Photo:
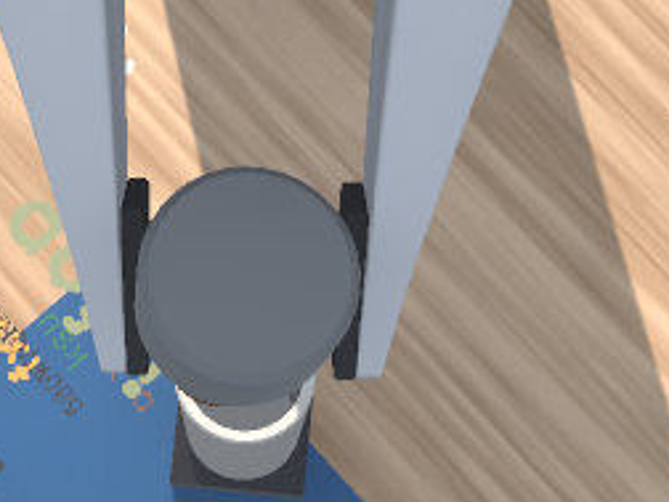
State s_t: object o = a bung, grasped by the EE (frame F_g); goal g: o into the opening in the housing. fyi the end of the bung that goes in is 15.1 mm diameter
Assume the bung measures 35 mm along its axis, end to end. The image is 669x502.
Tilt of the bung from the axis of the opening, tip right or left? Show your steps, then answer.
Tip at [217, 354]
30 mm back along its center line: [245, 286]
If it were straight, that would be at [213, 287]
The difference has a component of 32.0 px right
At about 10.32 px/mm, that's 32.0 / 10.32 = 3.1 mm
Its top leans asin(3.1 / 30) = 6° that way, so its tip points left
So: Left

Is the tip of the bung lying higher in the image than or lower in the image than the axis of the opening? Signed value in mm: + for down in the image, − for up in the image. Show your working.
Tip at [217, 354], opening at [245, 373]
Gap along the axis ≈ 19.7 mm
Pushed straight in, it lands at [219, 385]
Its miss has a component of 12.4 px down in the image
Scale that way ≈ 7.24 px/mm
Offset = 12.4 / 7.24 = 1.7 mm
So: 1.7
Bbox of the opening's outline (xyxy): [186, 315, 303, 431]
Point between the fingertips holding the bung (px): [241, 359]
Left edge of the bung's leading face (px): [165, 353]
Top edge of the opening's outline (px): [245, 315]
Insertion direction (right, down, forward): [0.01, 0.10, 1.00]
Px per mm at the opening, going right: 7.3
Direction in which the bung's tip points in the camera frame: [-0.09, 0.10, 0.99]
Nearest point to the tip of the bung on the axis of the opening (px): [246, 340]
